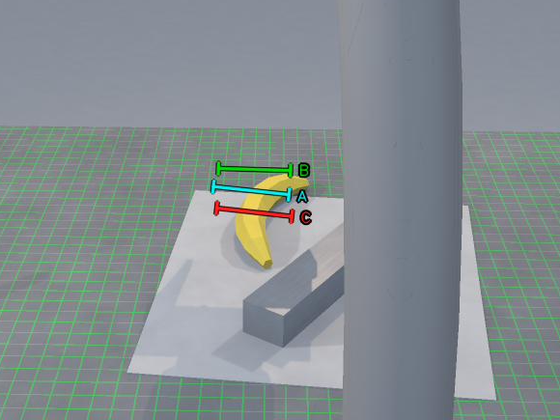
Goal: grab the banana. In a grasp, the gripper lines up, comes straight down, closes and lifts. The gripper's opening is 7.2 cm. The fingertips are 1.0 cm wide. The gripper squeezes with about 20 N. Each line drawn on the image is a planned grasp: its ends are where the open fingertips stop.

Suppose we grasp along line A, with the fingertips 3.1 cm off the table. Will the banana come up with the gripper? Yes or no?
No
